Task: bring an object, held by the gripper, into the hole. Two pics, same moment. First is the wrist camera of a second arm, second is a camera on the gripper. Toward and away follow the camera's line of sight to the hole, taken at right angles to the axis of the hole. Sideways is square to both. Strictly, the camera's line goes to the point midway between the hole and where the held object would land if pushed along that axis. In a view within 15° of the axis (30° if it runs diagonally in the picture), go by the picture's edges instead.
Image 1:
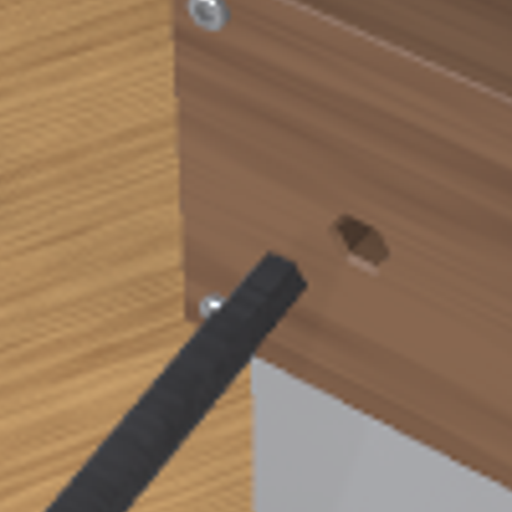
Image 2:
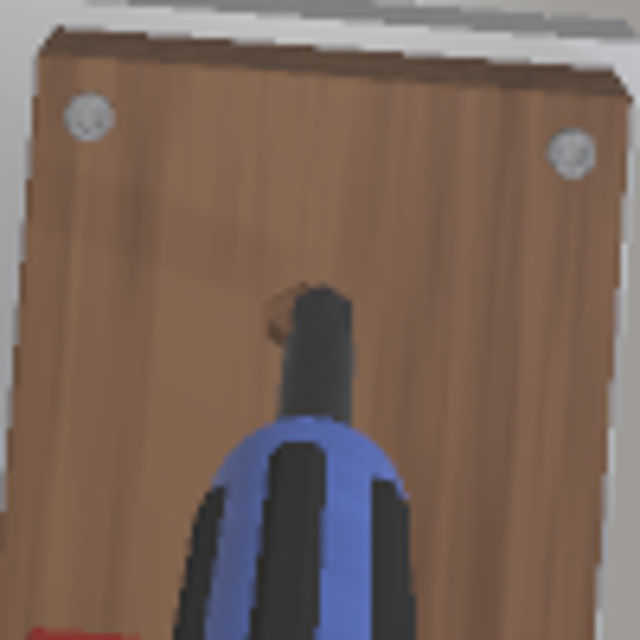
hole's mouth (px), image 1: (360, 245)
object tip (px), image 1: (284, 272)
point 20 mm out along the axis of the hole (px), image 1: (252, 365)
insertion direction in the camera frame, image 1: [0.60, -0.55, 0.57]
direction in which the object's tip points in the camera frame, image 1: [0.57, -0.58, 0.58]
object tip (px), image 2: (321, 315)
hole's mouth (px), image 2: (300, 326)
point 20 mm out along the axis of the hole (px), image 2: (297, 387)
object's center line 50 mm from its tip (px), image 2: (306, 525)
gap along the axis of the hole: 9.1 mm
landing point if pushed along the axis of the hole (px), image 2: (322, 290)
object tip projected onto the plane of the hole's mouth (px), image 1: (332, 219)

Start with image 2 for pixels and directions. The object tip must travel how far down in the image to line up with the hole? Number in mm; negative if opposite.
3.4

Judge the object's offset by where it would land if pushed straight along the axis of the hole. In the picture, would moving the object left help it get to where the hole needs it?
Yes

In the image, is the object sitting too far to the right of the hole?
Yes

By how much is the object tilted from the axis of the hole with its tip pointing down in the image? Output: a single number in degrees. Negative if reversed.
-2.3

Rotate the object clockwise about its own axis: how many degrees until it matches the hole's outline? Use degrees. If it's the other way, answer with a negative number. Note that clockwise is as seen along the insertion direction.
0.0

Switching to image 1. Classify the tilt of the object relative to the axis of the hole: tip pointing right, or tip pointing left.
left
